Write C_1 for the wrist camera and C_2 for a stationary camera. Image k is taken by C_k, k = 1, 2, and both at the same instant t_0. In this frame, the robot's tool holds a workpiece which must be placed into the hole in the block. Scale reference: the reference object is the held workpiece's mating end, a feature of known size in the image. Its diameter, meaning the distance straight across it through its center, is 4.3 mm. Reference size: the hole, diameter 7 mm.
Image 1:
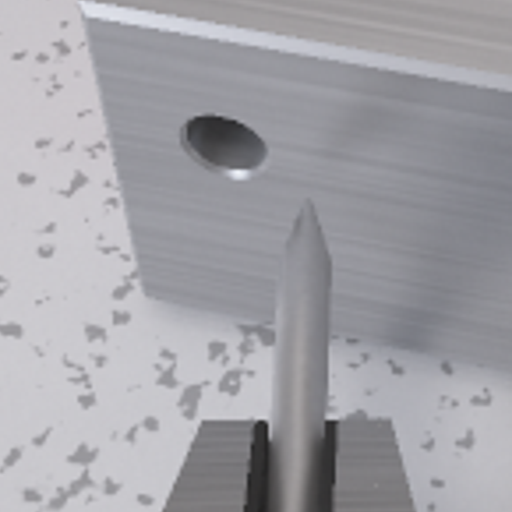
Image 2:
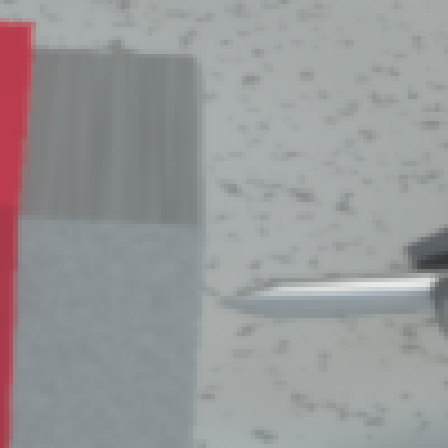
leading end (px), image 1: (308, 200)
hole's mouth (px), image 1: (224, 147)
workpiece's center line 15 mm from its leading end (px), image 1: (301, 352)
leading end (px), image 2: (217, 303)
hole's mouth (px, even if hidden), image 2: (197, 314)
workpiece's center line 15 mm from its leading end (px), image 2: (356, 295)
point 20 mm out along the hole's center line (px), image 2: (394, 324)
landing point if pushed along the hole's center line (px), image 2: (195, 301)
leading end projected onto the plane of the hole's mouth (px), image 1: (315, 179)

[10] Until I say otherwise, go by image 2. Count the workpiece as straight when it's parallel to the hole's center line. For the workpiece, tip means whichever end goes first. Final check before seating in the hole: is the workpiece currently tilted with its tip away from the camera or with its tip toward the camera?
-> It is tilted with its tip 13° toward the camera.

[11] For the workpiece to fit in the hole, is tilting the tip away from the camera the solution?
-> Yes

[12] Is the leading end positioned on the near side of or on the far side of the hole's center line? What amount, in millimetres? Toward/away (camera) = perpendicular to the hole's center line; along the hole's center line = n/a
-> 7.9 mm to the far side

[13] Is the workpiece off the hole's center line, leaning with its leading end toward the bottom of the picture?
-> yes

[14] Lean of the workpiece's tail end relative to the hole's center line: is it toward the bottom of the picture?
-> no
